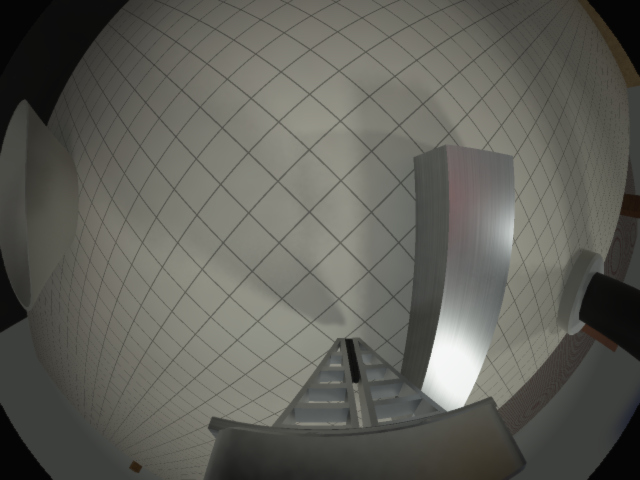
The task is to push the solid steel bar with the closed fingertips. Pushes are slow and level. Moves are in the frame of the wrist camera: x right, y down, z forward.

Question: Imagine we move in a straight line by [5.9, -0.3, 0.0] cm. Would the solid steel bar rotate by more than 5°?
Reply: No

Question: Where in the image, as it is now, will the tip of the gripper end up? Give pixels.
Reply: [447, 325]
